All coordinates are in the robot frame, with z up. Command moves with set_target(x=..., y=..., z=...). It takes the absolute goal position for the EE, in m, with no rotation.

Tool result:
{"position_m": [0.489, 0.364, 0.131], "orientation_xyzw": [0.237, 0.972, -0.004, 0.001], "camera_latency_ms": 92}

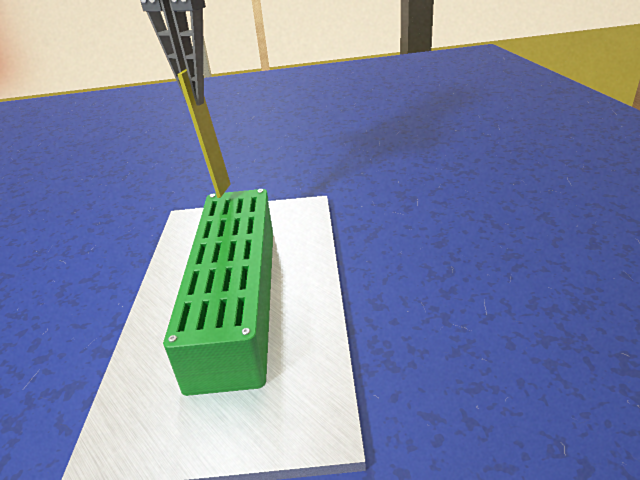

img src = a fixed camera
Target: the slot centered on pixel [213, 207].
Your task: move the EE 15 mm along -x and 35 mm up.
set_target(x=0.474, y=0.364, z=0.166)
